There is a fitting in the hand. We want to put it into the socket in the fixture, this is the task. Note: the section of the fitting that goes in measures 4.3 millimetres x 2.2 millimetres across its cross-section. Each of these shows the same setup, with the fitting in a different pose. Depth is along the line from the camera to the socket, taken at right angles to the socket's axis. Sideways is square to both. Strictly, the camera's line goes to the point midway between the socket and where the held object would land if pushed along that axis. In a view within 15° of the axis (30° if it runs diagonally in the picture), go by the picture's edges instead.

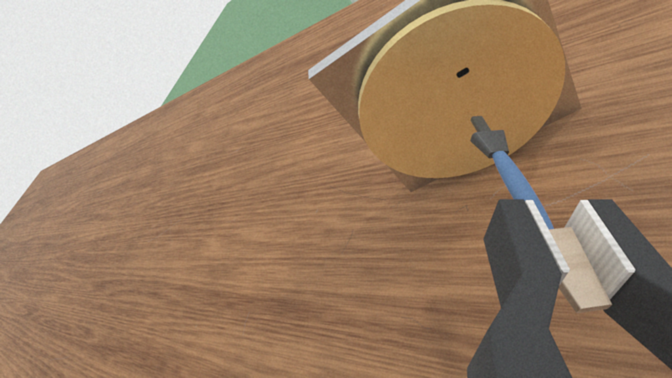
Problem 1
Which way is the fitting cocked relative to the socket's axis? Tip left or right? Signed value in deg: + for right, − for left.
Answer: -3
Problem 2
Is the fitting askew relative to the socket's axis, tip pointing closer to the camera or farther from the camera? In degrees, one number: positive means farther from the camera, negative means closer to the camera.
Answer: -4
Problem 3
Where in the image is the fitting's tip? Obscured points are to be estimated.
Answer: [476, 118]
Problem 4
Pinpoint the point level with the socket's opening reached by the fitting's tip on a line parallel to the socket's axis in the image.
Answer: [456, 79]
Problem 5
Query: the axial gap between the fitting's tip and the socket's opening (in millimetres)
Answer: 27 mm

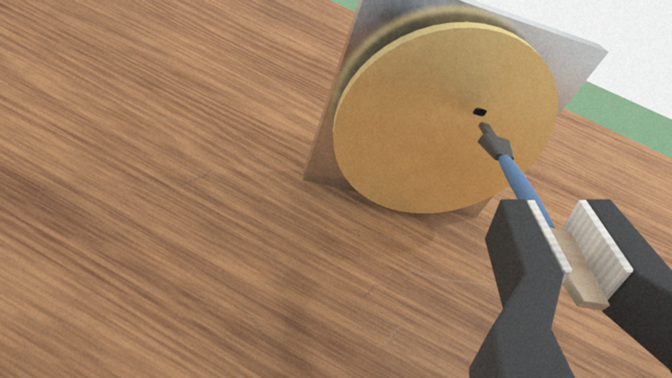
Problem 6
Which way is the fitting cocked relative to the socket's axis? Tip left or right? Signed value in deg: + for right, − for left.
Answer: -2
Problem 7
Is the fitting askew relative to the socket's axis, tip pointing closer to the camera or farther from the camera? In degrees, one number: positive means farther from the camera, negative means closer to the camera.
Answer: -3
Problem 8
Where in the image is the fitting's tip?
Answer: [483, 125]
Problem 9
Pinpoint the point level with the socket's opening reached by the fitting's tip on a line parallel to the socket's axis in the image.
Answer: [478, 115]
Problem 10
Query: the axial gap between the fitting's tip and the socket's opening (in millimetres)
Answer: 7 mm

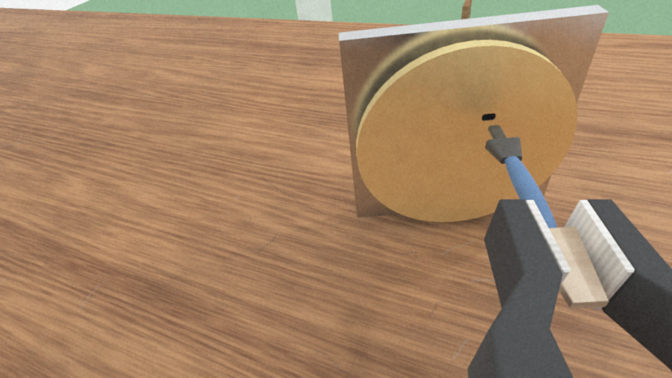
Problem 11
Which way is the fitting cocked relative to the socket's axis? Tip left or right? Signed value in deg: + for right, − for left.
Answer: 0
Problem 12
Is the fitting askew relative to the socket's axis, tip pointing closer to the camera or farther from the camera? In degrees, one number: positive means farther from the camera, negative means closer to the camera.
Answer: 0
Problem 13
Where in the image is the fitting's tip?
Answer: [493, 127]
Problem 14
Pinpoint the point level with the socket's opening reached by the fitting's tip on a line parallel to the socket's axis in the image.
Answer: [488, 117]
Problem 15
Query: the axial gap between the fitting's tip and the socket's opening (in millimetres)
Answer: 7 mm

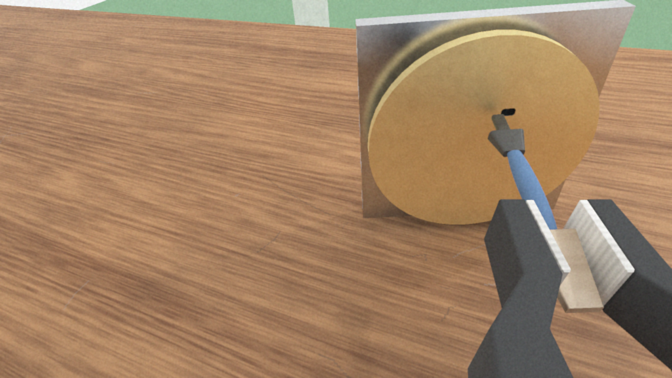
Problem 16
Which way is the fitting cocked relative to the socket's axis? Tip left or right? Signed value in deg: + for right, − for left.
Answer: 5
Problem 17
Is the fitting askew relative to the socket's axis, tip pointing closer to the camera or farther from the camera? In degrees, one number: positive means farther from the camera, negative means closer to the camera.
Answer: -6
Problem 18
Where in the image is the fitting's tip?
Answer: [497, 116]
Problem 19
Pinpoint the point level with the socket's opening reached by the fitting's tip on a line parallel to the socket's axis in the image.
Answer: [494, 112]
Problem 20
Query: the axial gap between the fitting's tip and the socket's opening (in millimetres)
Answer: 3 mm

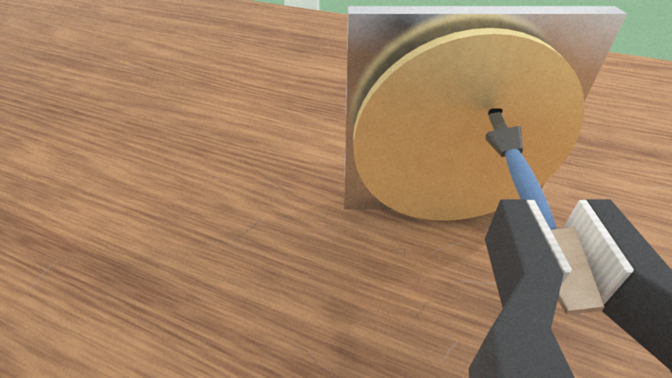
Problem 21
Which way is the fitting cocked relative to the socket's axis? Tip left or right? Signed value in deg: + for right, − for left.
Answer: 3
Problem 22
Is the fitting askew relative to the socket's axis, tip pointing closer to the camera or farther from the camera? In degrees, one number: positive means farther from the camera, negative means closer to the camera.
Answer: -6
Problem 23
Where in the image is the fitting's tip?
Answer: [494, 115]
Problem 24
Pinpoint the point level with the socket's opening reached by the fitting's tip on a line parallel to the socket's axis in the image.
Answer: [492, 110]
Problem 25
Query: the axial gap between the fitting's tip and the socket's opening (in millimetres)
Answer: 3 mm

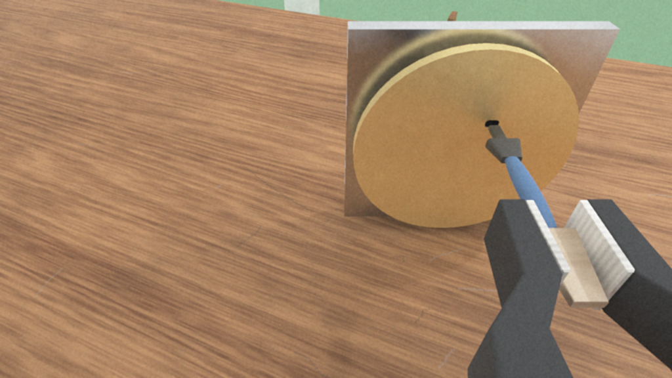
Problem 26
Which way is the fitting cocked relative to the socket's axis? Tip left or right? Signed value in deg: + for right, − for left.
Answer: 0
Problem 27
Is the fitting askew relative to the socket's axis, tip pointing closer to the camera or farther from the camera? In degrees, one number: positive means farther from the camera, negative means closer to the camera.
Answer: 0
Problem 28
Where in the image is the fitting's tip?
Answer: [493, 127]
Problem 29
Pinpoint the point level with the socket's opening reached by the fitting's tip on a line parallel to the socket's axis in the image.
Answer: [491, 123]
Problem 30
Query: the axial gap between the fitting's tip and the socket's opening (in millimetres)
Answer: 3 mm

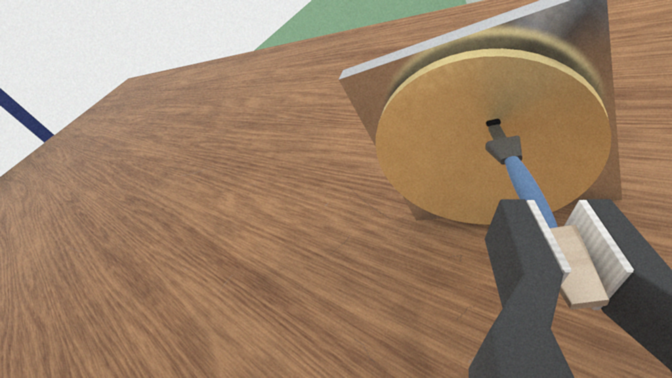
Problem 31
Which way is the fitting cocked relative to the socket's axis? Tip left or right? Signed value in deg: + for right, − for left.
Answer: -17
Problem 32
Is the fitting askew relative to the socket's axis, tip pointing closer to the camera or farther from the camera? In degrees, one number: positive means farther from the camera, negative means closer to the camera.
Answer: 2
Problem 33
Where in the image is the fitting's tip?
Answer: [494, 127]
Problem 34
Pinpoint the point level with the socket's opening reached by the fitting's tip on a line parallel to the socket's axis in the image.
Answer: [494, 125]
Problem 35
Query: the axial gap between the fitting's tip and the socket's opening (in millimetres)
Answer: 2 mm

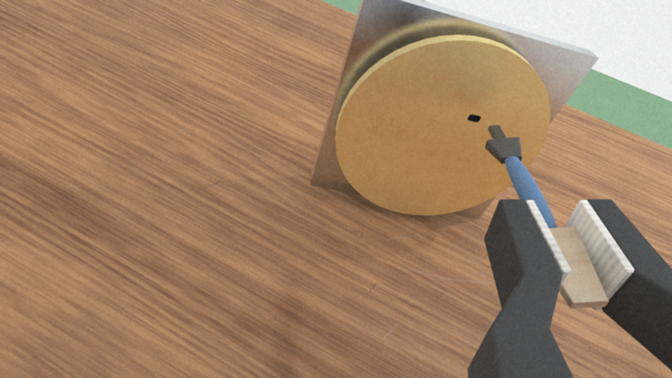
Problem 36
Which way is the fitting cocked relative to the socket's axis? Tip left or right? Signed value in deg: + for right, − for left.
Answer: -1
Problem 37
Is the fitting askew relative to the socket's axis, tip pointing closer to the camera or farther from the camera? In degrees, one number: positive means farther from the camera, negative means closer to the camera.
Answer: -1
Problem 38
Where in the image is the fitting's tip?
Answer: [493, 127]
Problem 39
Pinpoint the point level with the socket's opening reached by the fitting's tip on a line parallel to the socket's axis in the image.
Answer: [485, 111]
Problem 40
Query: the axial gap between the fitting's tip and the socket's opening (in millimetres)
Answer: 11 mm
